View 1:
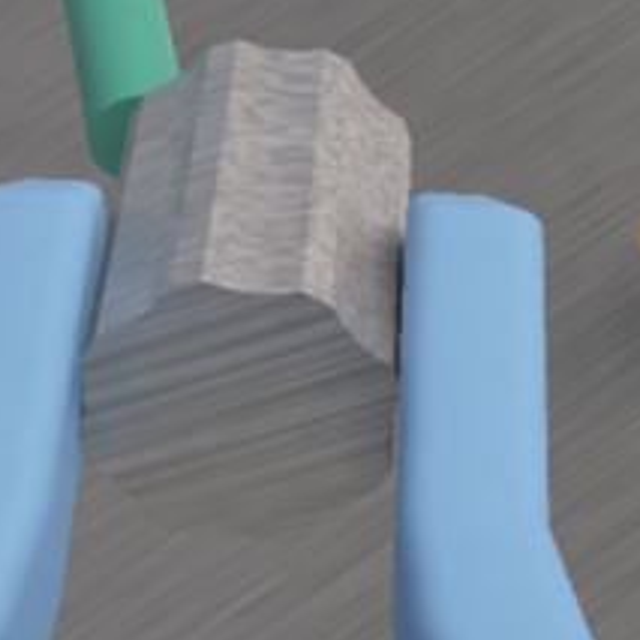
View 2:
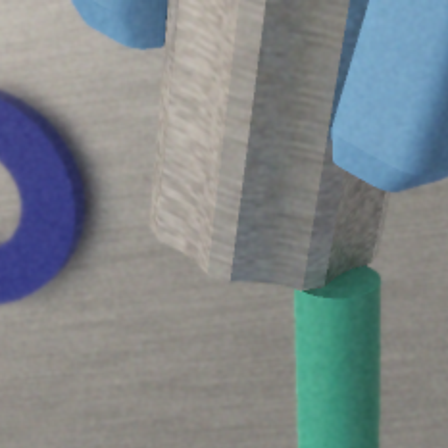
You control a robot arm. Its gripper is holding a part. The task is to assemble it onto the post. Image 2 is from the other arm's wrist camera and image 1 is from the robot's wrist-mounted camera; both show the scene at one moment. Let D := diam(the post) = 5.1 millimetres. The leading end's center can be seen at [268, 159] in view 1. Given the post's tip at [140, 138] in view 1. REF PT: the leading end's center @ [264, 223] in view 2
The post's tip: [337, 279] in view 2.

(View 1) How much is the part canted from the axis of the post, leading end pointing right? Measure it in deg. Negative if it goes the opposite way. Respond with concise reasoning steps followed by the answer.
Leading end at [268, 159]
10 mm back along its center line: [253, 280]
If it were straight, that would be at [302, 285]
The difference has a component of 46.5 px left
At about 21.88 px/mm, that's 46.5 / 21.88 = 2.1 mm
Its back end leans asin(2.1 / 10) = 12° that way, so its leading end points right
Answer: 12
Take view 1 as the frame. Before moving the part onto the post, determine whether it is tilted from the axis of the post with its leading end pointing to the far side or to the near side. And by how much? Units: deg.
far side, 5 deg
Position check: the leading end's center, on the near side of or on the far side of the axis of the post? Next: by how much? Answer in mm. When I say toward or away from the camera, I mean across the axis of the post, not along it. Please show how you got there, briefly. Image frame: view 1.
View 1: leading end at [268, 159], post at [140, 138]
View 2: leading end at [264, 223], post at [337, 279]
Let g be the gap along the axis, d the offset away from view 1's camera, and s the offset to the right in view 1
s ≈ 5.8 mm
In view 1 it looks 2.3 mm out along the axis: 0.58 g + 0.81 d - 0.03 s = 2.3
In view 2 it looks 3.3 mm out along the axis: 0.9 g + 0.38 d + 0.19 s = 3.3
Solving: g = 1.7 mm, d = 1.9 mm
Answer: far side, 1.9 mm
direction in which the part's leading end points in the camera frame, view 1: [0.01, -0.47, 0.88]
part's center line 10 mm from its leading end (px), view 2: [285, 73]
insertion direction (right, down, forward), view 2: [-0.03, 0.83, 0.56]
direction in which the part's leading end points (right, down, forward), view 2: [-0.19, 0.71, 0.67]
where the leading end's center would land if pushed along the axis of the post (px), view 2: [265, 248]
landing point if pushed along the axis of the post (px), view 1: [263, 141]
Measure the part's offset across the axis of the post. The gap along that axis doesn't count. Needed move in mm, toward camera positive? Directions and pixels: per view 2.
4.5 mm
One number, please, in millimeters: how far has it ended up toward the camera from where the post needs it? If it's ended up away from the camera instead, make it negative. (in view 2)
-4.5 mm
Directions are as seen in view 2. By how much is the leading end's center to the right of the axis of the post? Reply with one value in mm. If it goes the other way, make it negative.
-4.2
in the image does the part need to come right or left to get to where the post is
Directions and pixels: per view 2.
right
